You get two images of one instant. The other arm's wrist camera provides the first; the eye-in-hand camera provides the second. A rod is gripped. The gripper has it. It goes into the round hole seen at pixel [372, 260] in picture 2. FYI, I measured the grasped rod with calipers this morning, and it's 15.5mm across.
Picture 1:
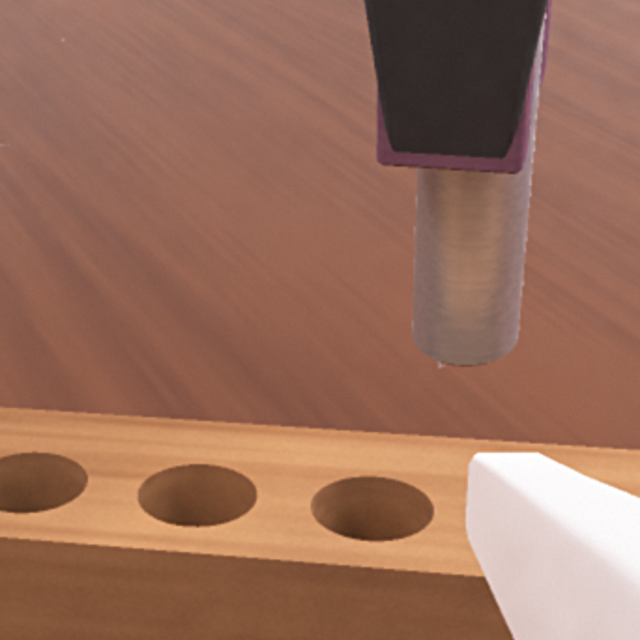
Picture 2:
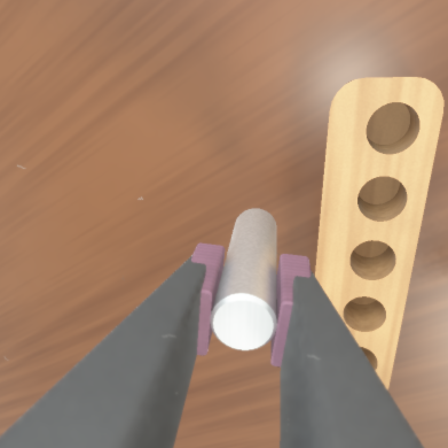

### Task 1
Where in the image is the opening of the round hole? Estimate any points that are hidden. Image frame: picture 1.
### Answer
(372, 507)
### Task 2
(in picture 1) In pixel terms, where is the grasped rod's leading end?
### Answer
(464, 339)
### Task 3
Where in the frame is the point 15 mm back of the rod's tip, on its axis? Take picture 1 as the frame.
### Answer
(469, 252)
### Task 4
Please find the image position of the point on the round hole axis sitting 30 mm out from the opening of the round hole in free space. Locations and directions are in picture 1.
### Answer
(384, 292)
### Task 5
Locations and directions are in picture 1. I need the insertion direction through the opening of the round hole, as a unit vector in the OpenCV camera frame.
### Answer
[0.02, 0.85, 0.53]
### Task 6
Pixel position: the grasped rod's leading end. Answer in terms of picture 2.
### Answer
(255, 227)
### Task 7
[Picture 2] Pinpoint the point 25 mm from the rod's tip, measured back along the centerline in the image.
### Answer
(251, 256)
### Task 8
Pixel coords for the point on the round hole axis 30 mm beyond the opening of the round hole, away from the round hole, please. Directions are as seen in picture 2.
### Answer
(377, 300)
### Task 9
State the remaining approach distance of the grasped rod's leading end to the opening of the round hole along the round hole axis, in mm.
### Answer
4 mm
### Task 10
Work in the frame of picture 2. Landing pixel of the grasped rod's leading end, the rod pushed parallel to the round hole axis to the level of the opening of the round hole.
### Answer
(257, 224)
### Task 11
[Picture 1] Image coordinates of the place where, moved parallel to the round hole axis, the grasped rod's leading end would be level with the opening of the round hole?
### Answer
(462, 364)
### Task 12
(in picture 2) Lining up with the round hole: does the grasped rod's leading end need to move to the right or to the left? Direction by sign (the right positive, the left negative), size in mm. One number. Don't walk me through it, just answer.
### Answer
43
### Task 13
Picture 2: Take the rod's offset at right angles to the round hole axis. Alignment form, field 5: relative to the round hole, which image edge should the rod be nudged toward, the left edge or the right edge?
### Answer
Right edge
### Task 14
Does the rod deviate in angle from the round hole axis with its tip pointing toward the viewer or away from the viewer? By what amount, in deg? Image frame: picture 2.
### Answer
toward, 1°
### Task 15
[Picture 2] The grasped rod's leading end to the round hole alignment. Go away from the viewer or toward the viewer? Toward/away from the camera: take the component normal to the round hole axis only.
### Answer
away
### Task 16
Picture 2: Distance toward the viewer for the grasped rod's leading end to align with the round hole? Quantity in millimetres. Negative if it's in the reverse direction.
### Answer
-6
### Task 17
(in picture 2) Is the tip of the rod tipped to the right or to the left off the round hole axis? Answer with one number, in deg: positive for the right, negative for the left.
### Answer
-9
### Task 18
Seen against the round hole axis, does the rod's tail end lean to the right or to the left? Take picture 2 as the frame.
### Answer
right
